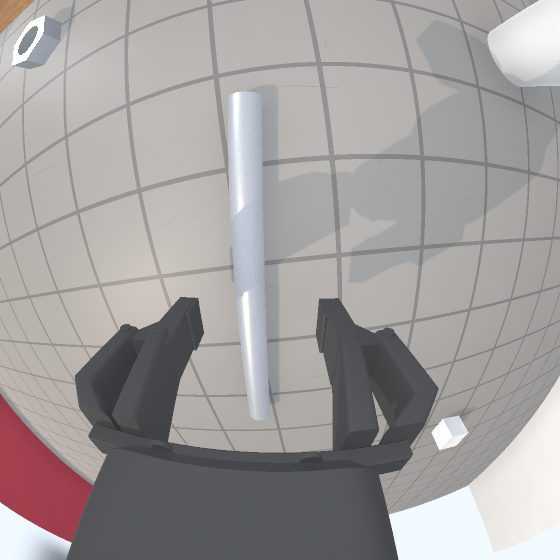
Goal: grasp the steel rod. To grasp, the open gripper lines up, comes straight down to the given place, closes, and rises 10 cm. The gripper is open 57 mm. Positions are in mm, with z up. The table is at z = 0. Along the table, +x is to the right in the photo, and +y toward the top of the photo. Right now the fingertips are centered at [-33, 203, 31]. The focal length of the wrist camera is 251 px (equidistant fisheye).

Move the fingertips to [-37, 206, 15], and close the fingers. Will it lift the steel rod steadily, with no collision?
No
